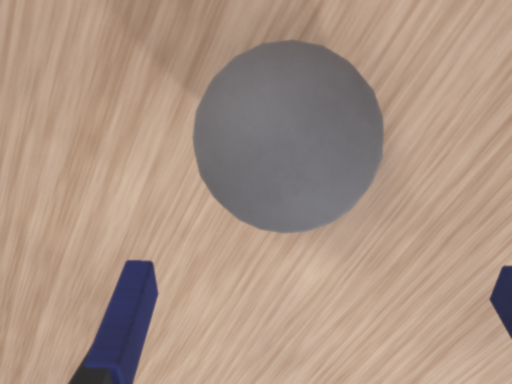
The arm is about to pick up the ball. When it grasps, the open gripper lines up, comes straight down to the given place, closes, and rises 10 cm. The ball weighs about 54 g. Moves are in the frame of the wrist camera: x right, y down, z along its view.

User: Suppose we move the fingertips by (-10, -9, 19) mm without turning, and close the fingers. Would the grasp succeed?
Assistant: No.

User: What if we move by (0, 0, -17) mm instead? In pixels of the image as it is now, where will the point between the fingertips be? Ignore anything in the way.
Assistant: (335, 294)

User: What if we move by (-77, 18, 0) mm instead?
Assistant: (35, 348)

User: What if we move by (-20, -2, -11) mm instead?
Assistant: (247, 282)

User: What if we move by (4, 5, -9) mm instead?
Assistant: (347, 306)

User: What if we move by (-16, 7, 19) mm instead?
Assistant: (262, 290)

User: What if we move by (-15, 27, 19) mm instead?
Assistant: (267, 354)

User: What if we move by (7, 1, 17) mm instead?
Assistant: (337, 273)
